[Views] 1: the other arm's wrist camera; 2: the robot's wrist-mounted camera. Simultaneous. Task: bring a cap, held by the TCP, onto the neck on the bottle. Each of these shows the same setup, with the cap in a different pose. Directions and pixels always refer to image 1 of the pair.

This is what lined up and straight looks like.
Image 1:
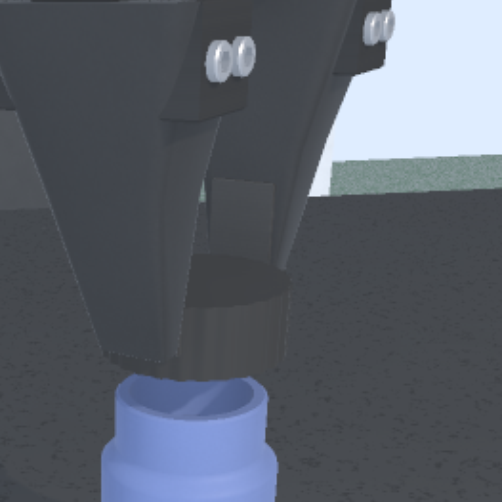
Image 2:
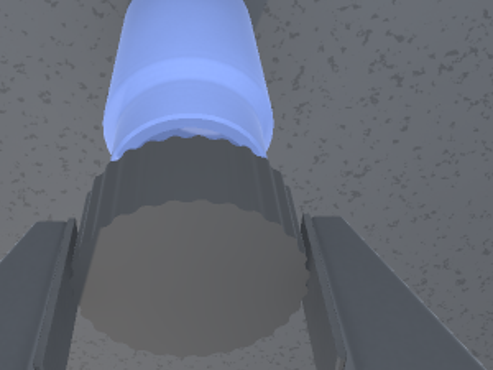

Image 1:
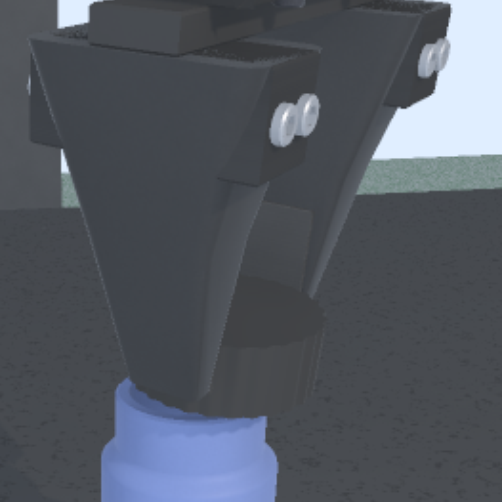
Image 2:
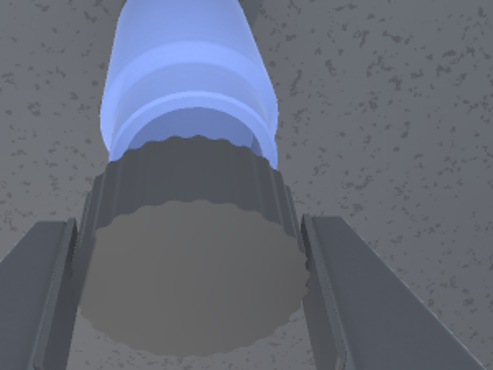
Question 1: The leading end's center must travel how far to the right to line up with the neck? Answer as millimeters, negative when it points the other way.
-5.9
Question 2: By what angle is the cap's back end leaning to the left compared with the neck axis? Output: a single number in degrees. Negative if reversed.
-4
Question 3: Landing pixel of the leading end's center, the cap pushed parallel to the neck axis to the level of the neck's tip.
[218, 399]

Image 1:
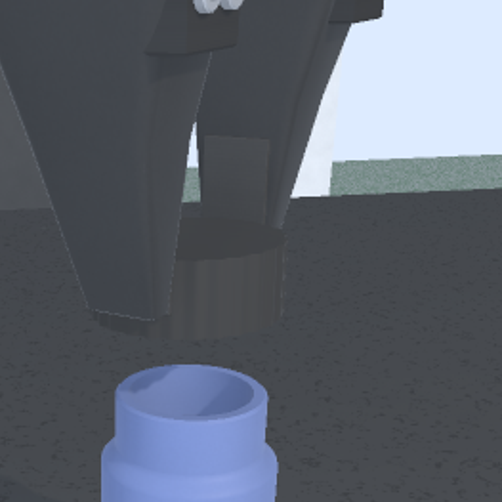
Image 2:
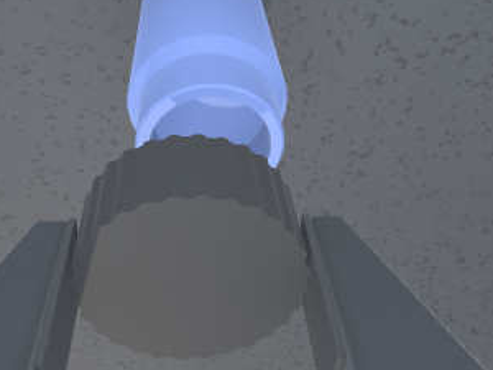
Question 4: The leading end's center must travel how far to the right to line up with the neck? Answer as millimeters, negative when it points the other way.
+1.8
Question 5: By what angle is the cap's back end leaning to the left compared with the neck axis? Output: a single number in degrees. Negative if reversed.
+1
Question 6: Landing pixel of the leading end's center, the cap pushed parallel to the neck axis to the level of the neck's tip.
[182, 398]

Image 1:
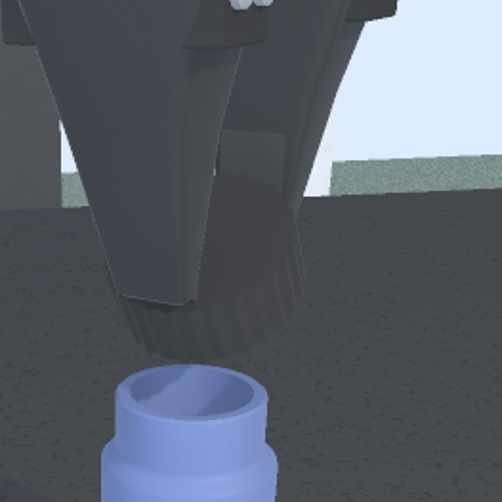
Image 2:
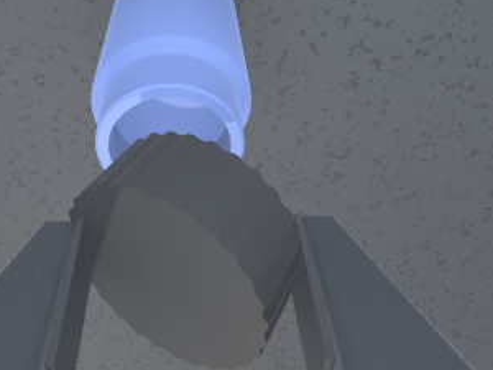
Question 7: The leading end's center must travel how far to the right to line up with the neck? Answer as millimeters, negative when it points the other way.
-3.4
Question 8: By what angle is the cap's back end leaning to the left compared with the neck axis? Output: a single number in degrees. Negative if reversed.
+13
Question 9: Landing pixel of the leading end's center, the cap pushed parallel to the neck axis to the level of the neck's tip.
[206, 381]
